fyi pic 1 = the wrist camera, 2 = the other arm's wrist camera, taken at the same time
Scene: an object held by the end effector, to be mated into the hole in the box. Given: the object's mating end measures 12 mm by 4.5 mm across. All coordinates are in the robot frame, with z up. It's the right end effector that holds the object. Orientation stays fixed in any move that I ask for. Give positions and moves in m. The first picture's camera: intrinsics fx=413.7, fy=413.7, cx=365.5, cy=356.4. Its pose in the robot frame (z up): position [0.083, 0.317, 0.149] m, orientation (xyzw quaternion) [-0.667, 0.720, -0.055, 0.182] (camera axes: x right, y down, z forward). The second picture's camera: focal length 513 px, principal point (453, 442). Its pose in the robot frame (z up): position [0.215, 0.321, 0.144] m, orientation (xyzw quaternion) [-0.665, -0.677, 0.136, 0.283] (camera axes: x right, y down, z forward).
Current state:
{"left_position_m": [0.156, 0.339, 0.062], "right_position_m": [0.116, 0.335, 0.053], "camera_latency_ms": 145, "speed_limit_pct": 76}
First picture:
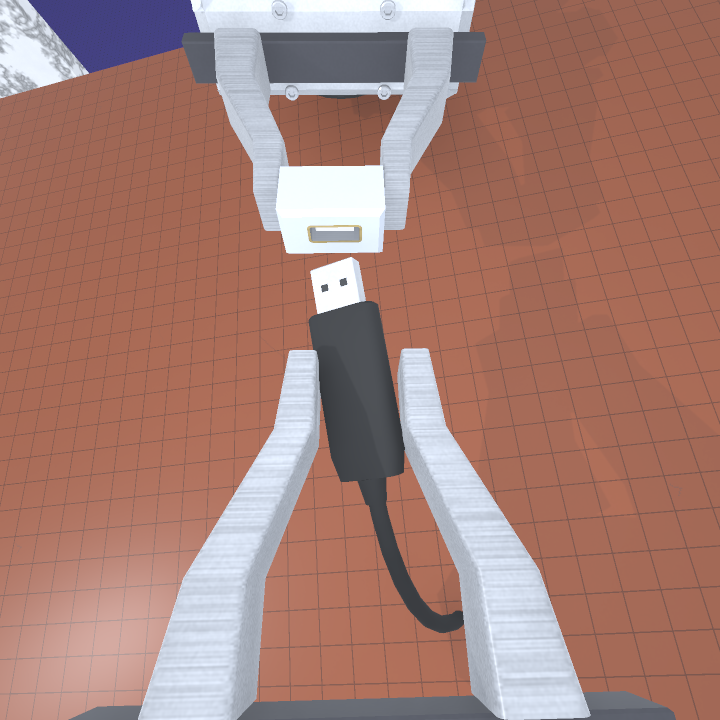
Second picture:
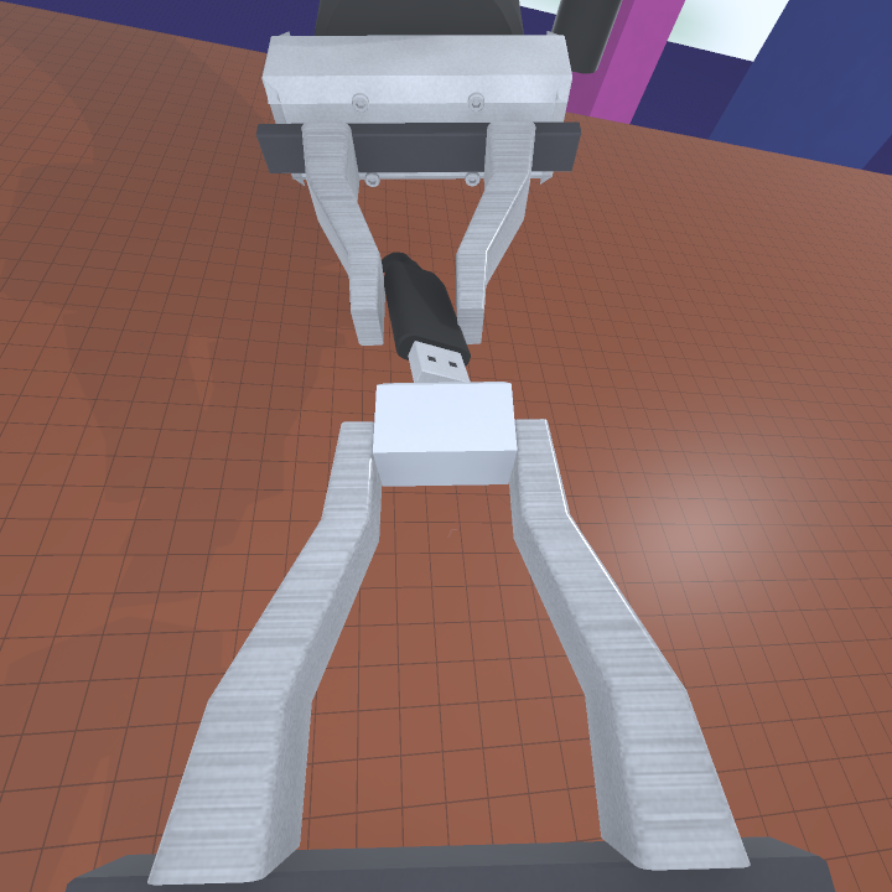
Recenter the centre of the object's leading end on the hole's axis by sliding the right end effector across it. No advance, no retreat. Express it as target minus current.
[0.000, -0.001, 0.004]
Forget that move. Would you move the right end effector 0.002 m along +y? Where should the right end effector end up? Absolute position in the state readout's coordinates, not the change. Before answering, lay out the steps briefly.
Now at [0.116, 0.335, 0.053]
Move by [0.000, 0.002, 0.000]
x: 0.116 + 0.000 = 0.116
y: 0.335 + 0.002 = 0.337
z: 0.053 + 0.000 = 0.053
So: [0.116, 0.337, 0.053]
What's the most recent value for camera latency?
145 ms
